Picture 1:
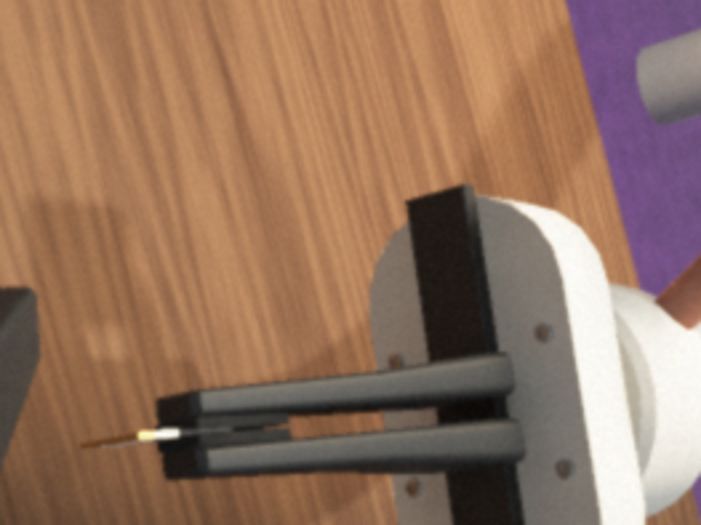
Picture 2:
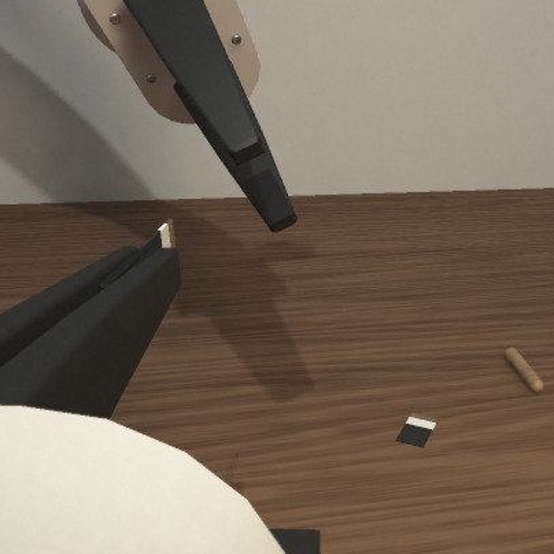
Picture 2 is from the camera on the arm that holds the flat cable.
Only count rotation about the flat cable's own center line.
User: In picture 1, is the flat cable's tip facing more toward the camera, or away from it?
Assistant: Toward

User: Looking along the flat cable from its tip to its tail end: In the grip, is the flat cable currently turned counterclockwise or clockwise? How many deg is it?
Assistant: 0.0 degrees
